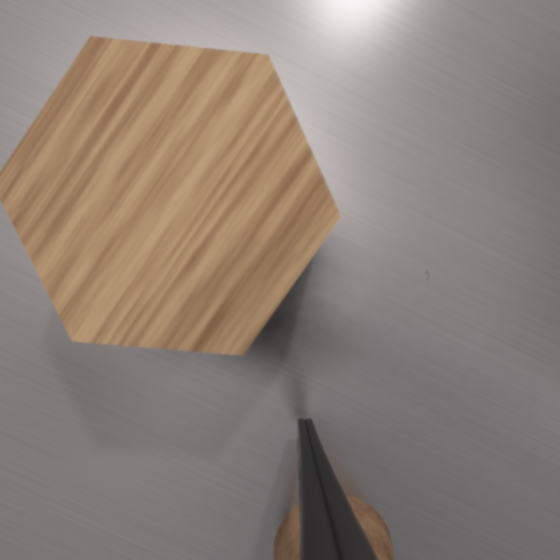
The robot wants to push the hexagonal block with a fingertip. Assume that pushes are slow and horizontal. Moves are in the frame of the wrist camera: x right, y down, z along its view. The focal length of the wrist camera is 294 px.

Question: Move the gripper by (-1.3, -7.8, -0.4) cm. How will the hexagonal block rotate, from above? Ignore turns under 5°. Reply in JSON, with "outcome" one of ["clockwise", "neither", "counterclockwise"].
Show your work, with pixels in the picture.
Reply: The push goes from (304, 431) to (262, 187).
In the picture, it goes mostly up.
The center of mass is at (189, 213). Projected to the push's height, it's at (197, 217).
The push's line passes right of the center of mass.
Pushing up, right of the center of mass, turns it counterclockwise.
Answer: {"outcome": "counterclockwise"}
